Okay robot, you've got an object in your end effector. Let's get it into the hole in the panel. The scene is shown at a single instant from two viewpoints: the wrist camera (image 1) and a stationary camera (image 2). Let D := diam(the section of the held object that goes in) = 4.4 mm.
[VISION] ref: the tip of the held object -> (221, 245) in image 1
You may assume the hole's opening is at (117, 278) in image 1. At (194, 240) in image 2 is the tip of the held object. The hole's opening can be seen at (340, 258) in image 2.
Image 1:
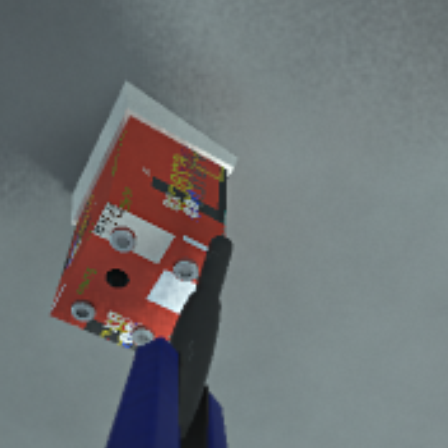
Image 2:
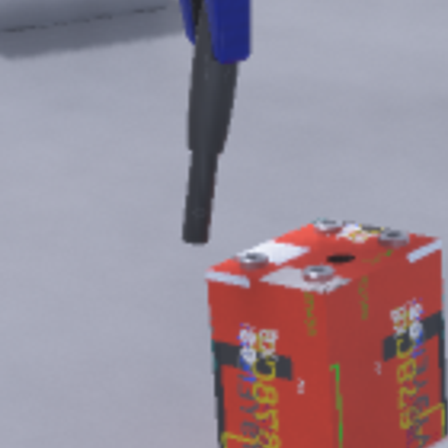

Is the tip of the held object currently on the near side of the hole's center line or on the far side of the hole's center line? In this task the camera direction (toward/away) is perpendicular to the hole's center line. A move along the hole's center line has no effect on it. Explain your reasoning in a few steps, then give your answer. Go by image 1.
Image 1: tip at (221, 245), hole at (117, 278)
Image 2: tip at (194, 240), hole at (340, 258)
Let g be the gap along the axis, d the offset away from image 1's camera, and s the offset to the right in image 1
s ≈ 18.6 mm
In image 1 it looks -10.1 mm out along the axis: 0.62 g + 0.78 d - 0.08 s = -10.1
In image 2 it looks 4.2 mm out along the axis: 0.95 g + 0.3 d + 0.1 s = 4.2
Solving: g = 7.9 mm, d = -17.4 mm
Answer: near side
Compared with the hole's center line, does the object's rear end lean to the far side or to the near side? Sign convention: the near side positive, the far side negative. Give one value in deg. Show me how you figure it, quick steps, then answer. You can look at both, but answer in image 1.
If it were straight, the object would be seen about 34° from end-on
It's seen about 41° from end-on
Its rear end leans 41 - 34 = 7° to the far side, so its tip points to the near side
Answer: -7
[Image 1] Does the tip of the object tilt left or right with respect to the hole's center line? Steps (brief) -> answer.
Tip at (221, 245)
30 mm back along its center line: (184, 369)
If it were straight, that would be at (216, 360)
The difference has a component of 29.5 px left
At about 6.58 px/mm, that's 29.5 / 6.58 = 4.5 mm
Its rear end leans asin(4.5 / 30) = 9° that way, so its tip points right
Answer: right
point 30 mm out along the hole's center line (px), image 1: (95, 385)
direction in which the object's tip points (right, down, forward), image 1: [0.17, -0.77, 0.61]
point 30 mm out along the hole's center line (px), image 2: (331, 81)
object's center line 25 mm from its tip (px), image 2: (212, 89)
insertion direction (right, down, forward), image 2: [0.10, 0.94, 0.34]
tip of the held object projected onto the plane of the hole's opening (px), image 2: (198, 287)
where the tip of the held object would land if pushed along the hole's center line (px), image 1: (222, 220)
